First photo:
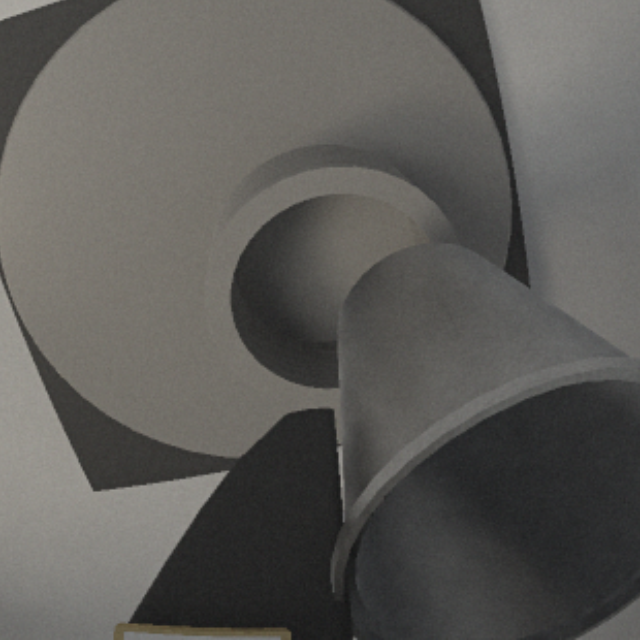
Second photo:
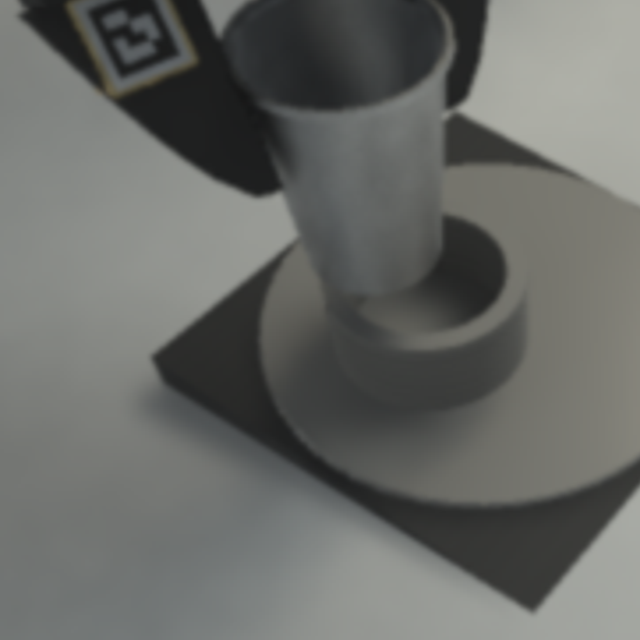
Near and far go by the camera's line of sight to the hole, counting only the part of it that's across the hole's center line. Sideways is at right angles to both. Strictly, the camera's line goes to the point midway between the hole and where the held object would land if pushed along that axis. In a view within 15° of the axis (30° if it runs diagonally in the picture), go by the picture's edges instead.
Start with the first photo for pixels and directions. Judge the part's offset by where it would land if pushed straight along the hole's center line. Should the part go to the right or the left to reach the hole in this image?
The left
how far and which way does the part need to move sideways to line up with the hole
12.5 mm left
